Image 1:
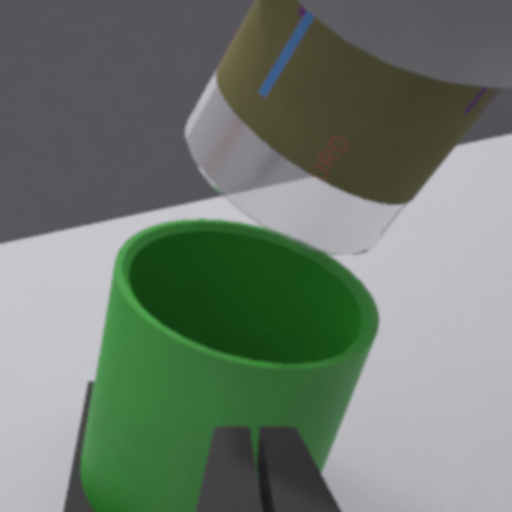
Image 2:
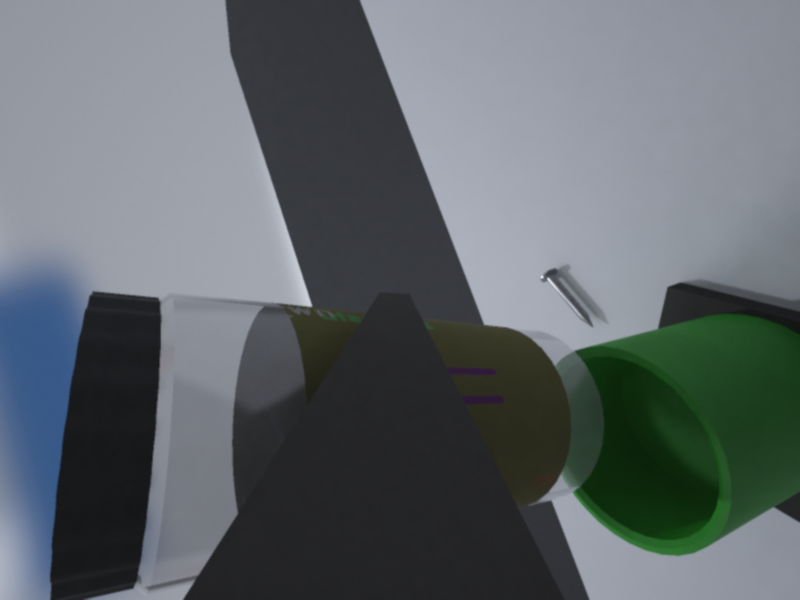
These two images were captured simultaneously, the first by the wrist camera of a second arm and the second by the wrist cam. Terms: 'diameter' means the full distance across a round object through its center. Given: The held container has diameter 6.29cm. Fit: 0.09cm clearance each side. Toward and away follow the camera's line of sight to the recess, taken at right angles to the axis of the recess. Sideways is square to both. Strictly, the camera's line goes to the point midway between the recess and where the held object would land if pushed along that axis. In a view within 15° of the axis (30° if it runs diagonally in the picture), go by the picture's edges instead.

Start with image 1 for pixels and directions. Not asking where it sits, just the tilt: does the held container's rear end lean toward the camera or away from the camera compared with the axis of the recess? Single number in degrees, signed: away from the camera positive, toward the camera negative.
-1
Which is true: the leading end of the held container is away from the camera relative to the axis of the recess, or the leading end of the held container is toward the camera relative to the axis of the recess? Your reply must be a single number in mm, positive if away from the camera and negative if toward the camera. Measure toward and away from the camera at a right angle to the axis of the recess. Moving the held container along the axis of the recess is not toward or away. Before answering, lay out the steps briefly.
Image 1: leading end at (281, 183), recess at (247, 284)
Image 2: leading end at (527, 411), recess at (615, 445)
Let g be the gap along the axis, d the offset away from image 1's camera, and s the offset to the right in image 1
s ≈ 1.4 mm
In image 1 it looks 29.7 mm out along the axis: 0.87 g + 0.5 d = 29.7
In image 2 it looks -22.2 mm across the axis (down is positive): -0.88 d - 0.47 s = -22.2
Solving: g = 20.1 mm, d = 24.5 mm
Answer: 24.5
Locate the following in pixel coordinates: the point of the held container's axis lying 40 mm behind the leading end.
(364, 60)
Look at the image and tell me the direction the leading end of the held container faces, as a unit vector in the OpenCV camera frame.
[-0.45, 0.69, 0.57]
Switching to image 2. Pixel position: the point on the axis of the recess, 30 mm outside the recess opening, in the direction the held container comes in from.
(552, 470)
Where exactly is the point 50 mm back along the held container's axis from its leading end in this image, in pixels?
(424, 416)
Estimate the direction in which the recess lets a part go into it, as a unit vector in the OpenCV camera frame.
[0.91, -0.16, 0.38]
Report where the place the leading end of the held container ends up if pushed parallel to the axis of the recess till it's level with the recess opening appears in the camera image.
(567, 399)
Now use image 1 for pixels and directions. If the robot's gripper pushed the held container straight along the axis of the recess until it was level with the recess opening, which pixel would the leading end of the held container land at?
(264, 245)
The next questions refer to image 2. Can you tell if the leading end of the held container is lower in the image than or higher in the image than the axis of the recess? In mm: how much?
higher, 21.3 mm
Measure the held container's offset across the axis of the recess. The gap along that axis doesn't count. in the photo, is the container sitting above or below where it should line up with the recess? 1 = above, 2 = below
1
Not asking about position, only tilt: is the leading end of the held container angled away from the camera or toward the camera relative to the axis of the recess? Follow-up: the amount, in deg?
away, 15°
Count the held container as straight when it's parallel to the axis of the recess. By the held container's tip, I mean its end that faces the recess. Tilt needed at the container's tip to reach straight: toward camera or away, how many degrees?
Toward, 15°
